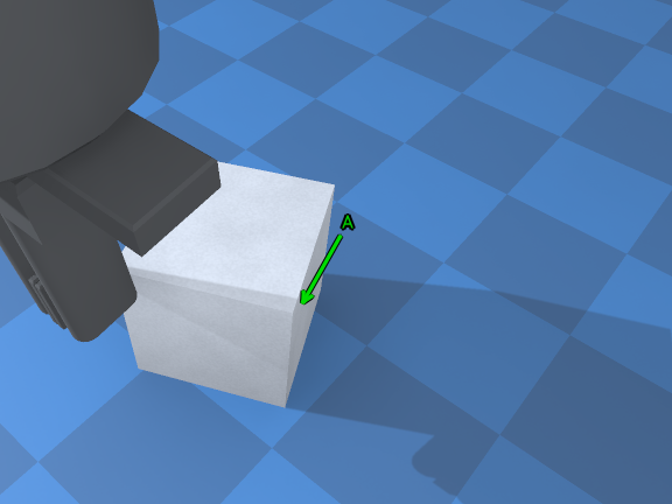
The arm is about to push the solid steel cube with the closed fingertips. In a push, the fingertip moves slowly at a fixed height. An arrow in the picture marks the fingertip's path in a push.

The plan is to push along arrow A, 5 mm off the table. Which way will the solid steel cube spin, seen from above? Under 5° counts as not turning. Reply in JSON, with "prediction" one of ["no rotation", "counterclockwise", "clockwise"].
{"prediction": "clockwise"}
